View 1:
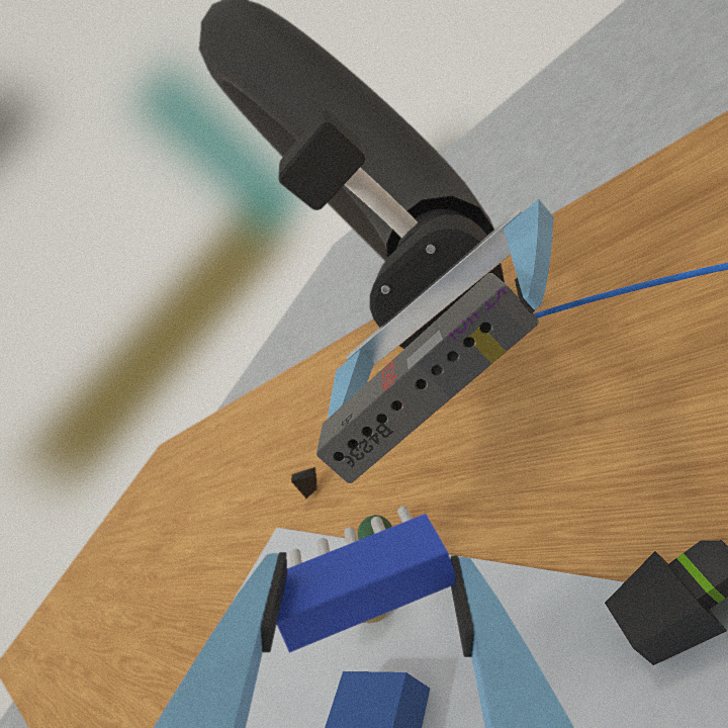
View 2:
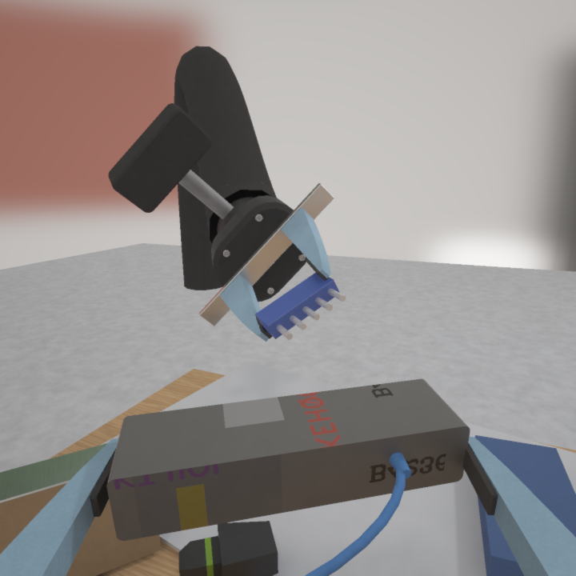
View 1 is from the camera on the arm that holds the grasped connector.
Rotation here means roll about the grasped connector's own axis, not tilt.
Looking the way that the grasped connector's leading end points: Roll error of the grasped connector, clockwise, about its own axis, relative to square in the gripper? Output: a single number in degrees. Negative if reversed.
-19.3

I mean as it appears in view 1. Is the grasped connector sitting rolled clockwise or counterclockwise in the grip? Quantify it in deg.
19.3° counterclockwise

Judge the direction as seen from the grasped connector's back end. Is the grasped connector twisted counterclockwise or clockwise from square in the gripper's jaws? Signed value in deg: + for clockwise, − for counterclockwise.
-19.3

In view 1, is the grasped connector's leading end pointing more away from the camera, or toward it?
Away

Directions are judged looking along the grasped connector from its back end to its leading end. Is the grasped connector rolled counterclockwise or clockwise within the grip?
Counterclockwise
